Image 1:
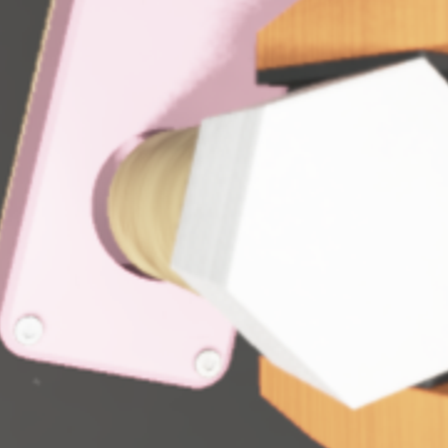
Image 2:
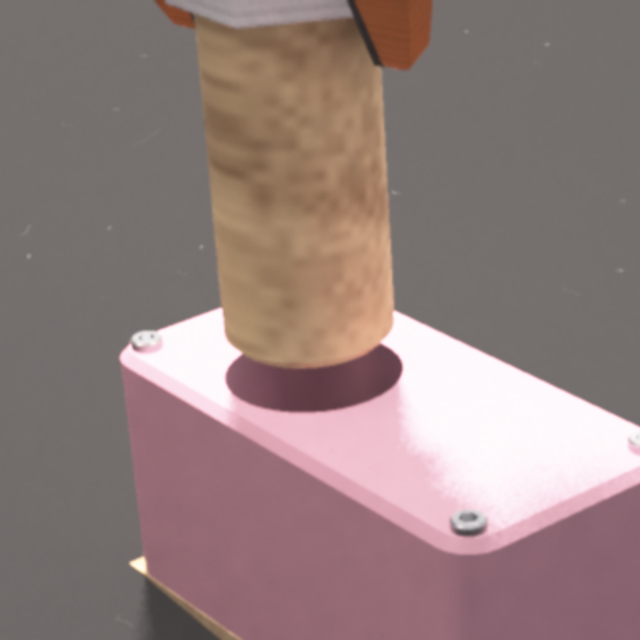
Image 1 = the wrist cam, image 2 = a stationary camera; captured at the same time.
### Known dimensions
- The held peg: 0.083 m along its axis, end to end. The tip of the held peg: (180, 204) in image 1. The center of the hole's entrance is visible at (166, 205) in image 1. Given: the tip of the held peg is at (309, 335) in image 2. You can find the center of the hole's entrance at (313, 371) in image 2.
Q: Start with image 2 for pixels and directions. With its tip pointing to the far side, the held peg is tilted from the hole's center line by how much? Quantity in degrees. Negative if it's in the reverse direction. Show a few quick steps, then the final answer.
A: If it were straight, the held peg would be seen about 65° from end-on
It's seen about 65° from end-on
Its back end leans 65 - 65 = 0°
Answer: 0

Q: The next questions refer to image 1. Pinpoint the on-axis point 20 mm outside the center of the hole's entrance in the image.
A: (194, 208)

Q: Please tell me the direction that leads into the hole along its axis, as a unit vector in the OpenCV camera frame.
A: [-0.26, 0.03, 0.96]

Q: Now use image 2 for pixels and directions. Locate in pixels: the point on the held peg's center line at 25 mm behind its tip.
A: (299, 198)

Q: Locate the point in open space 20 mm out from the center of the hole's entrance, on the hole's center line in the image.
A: (306, 265)

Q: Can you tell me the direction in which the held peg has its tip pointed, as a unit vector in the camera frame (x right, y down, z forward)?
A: [0.06, 0.88, 0.48]

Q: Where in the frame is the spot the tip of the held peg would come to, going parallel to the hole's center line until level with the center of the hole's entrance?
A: (312, 373)

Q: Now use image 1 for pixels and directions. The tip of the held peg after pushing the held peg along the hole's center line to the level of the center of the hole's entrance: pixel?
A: (170, 203)
